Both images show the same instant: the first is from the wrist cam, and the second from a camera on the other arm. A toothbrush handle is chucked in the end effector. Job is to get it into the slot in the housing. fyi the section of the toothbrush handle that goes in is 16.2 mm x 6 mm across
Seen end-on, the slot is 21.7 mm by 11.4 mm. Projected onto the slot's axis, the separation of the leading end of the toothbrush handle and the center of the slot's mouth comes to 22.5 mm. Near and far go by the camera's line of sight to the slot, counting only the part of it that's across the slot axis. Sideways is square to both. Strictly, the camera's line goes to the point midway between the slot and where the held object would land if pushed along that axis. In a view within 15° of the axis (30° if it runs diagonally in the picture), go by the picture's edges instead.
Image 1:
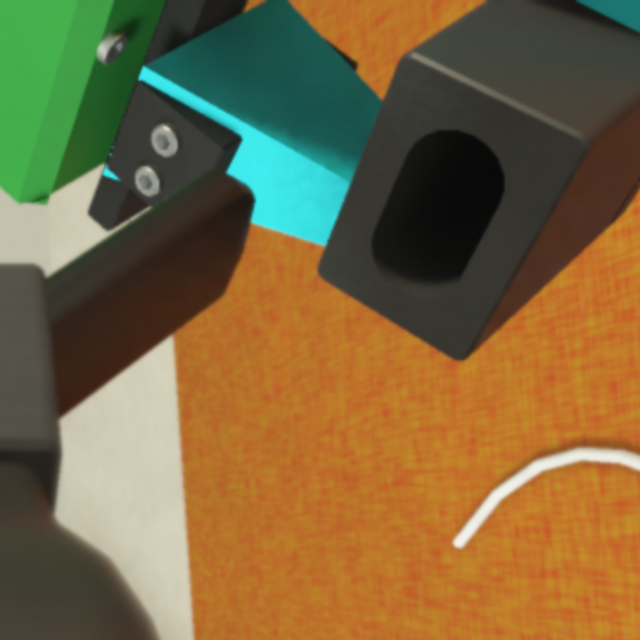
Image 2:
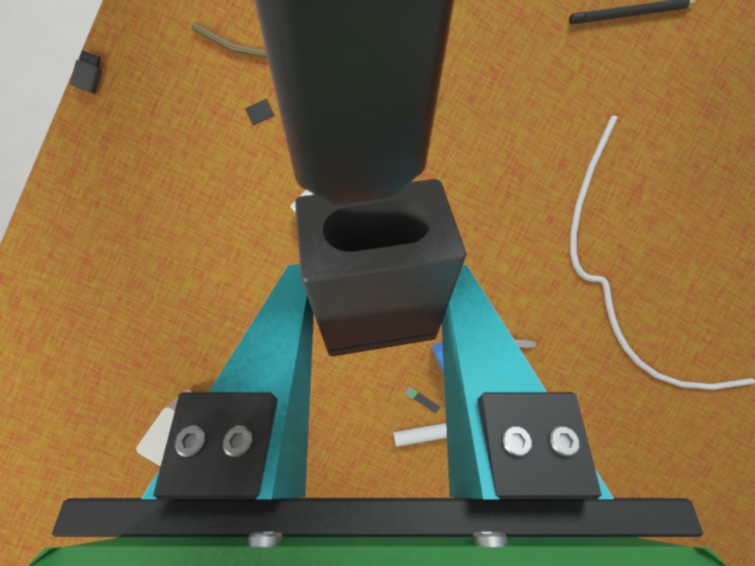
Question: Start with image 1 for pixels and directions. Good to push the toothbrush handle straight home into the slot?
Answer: No. Turn the toothbrush handle 3 degrees clockwise, as seen from its back end. Shift the toothbrush handle 12.6 mm down in the image. Then guide it straight in.
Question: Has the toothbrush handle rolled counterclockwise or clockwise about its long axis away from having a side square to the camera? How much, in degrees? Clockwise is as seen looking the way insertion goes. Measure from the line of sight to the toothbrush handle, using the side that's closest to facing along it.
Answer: counterclockwise, 34 degrees
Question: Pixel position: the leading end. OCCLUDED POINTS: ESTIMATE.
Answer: (235, 221)
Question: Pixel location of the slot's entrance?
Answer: (433, 217)
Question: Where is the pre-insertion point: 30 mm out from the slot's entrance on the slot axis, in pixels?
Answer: (276, 342)
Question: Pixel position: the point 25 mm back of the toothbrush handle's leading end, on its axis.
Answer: (75, 335)
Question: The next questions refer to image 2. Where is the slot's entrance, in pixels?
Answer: (376, 224)
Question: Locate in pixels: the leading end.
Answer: (362, 191)
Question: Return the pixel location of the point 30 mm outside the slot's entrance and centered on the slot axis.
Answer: (376, 78)
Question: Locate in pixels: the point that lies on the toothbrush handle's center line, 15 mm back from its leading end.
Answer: (359, 80)
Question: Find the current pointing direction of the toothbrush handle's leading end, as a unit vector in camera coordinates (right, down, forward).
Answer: [-0.02, 0.50, 0.86]
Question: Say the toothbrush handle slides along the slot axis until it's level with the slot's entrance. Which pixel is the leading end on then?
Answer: (366, 278)
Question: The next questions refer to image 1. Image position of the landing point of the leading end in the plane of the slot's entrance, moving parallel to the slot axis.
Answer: (354, 139)
